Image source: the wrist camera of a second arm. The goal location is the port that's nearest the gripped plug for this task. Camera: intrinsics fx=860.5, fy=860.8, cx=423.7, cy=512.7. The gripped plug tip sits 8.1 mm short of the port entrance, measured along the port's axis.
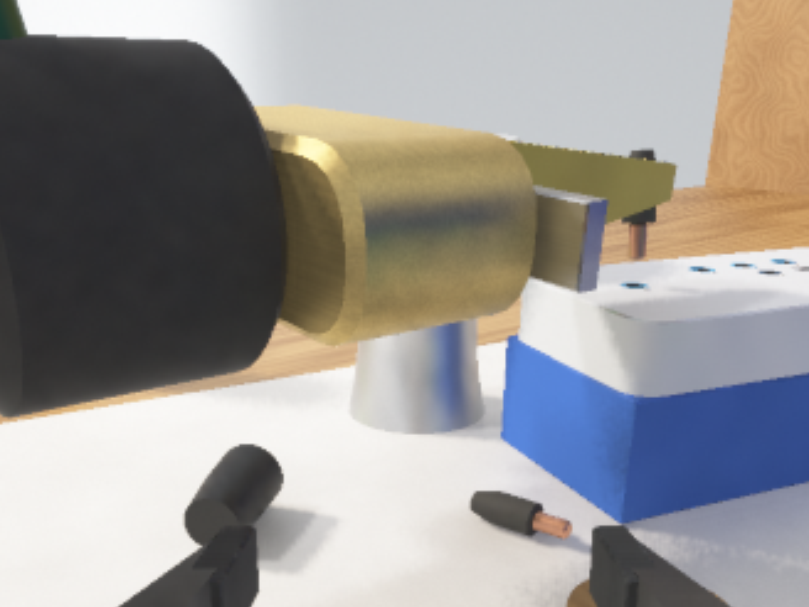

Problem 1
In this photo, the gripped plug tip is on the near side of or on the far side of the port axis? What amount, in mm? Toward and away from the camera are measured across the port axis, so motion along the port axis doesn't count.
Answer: Hard to tell from this view: probably between 4 mm to the near side and 11 mm to the far side. A closer look or another angle would help.

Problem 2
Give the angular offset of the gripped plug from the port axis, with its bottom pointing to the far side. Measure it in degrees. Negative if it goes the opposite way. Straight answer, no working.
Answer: -3

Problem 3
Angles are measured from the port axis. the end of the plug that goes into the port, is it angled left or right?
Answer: right
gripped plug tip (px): (636, 259)
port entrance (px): (635, 285)
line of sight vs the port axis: 78°
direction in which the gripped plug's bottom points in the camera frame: [0.04, 0.92, 0.39]
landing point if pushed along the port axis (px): (633, 286)
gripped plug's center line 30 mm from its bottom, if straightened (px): (649, 154)
